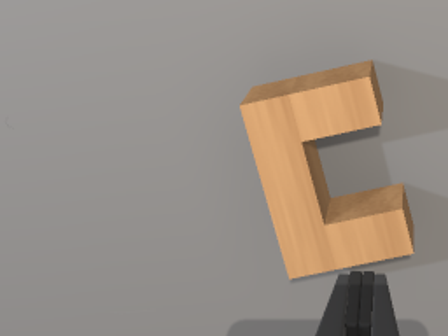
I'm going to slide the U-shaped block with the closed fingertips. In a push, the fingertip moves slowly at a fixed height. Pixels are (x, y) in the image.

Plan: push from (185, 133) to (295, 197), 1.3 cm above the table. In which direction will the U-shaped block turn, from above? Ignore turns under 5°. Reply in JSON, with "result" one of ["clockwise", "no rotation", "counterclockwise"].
{"result": "counterclockwise"}
